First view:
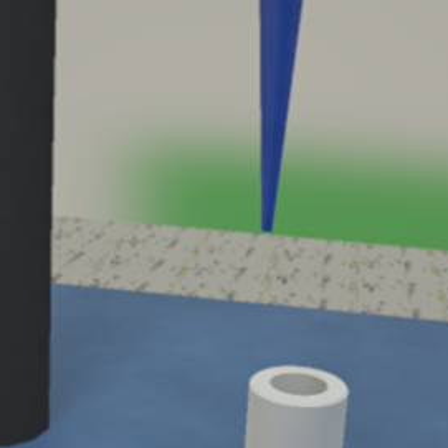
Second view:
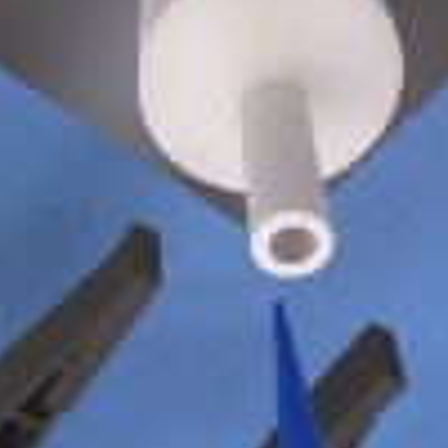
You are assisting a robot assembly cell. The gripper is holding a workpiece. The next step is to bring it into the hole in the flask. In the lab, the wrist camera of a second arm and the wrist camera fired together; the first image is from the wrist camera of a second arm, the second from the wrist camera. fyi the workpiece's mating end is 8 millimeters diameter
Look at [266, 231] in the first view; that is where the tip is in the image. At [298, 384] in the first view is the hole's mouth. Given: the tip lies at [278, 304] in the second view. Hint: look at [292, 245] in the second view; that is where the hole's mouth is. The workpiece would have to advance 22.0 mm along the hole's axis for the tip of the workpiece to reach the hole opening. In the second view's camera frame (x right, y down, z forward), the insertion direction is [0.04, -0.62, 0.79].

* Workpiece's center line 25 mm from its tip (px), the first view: [278, 49]
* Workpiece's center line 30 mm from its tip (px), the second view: [298, 435]
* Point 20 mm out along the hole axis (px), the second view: [303, 318]
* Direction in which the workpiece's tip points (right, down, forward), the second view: [0.03, -0.58, 0.81]
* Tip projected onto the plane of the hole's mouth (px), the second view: [268, 223]
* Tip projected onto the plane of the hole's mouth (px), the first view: [255, 377]
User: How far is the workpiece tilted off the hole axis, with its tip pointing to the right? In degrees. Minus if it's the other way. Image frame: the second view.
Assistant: -1.1
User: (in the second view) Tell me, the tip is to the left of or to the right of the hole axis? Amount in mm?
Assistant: Left, 4 mm
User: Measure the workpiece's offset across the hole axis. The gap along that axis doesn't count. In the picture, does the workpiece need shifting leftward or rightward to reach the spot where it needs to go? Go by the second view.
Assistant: It needs shifting rightward.
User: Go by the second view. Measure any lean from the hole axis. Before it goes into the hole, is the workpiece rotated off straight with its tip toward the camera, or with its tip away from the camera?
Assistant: It's rotated with its tip away from the camera.
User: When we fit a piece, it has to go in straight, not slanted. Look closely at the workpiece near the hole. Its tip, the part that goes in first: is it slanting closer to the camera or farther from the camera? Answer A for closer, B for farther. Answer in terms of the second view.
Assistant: B
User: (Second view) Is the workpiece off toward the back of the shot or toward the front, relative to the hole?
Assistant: Toward the front
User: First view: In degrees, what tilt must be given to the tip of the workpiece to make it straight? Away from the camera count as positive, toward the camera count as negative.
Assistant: +2.2°
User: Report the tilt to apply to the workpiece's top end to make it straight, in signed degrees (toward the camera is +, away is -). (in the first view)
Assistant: +2.2°
